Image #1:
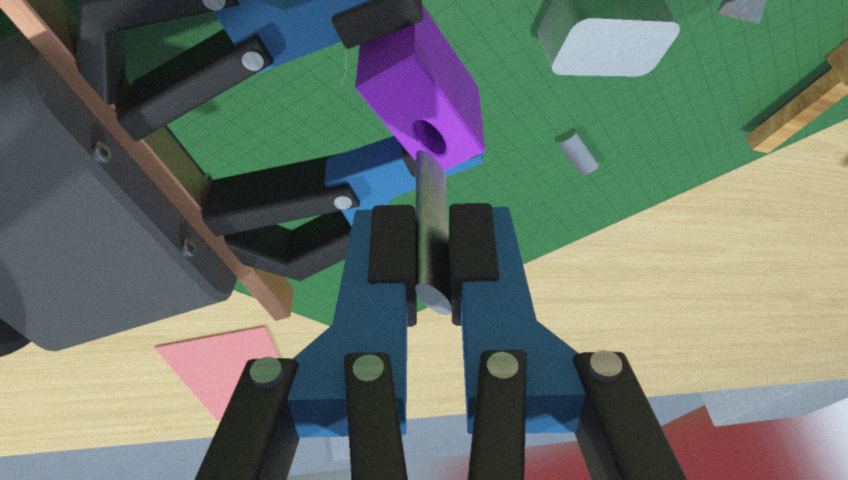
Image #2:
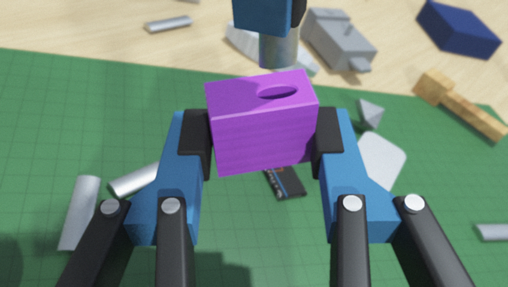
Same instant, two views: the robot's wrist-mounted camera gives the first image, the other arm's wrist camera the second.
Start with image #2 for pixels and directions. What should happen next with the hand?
It's lined up and straight, so push it straight in.
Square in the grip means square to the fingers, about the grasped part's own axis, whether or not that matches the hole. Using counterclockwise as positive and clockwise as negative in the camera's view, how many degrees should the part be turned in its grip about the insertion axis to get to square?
-31.0°
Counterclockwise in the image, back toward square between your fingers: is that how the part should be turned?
No
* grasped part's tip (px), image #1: (430, 166)
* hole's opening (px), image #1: (430, 138)
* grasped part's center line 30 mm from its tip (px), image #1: (433, 273)
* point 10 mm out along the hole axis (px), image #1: (431, 167)
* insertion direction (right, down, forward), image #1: [-0.01, -0.72, 0.70]
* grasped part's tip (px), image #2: (278, 63)
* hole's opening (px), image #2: (277, 91)
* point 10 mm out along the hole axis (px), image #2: (278, 62)
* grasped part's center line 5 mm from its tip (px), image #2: (278, 47)
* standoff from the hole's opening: 9.7 mm
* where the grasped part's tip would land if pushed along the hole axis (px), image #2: (276, 91)
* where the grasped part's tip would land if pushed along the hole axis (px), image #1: (430, 138)
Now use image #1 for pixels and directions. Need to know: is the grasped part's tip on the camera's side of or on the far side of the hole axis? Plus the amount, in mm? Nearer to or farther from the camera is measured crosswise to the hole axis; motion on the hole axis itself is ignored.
camera's side, 0.1 mm
